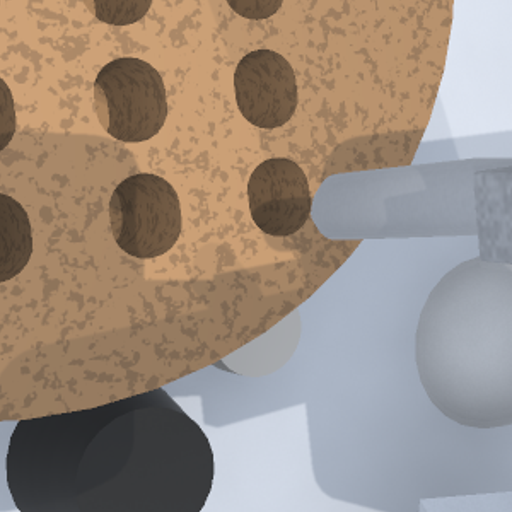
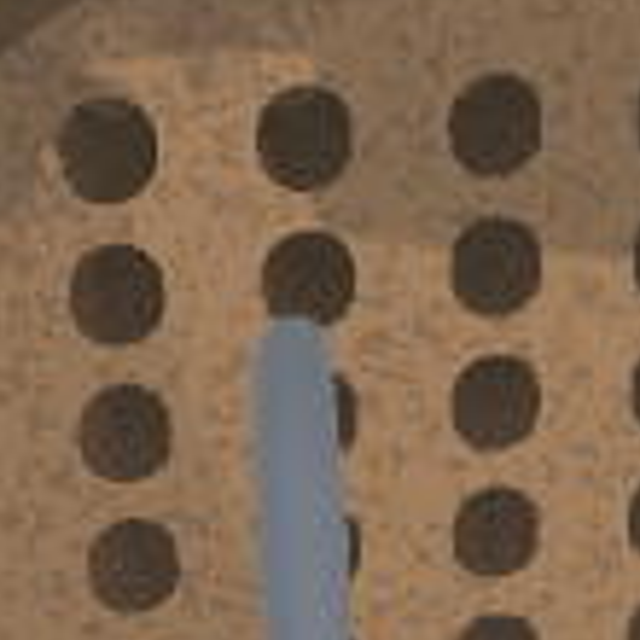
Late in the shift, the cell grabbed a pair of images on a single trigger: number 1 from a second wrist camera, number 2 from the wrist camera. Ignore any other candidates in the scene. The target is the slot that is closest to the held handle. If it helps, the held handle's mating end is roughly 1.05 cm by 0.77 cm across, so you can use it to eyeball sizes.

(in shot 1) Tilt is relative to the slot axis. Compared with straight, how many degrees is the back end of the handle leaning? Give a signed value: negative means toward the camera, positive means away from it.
+3°

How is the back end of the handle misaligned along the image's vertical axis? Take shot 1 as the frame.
Tilted up

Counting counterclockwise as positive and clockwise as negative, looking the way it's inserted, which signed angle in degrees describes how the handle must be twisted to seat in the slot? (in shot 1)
20°

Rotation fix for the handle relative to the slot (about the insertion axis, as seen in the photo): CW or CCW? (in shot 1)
CCW

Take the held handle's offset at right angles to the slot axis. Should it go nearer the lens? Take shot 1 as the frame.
Yes

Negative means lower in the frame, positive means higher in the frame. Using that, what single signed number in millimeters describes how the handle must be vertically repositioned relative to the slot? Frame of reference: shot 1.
-1.2 mm

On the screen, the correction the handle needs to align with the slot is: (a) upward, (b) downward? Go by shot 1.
(b) downward
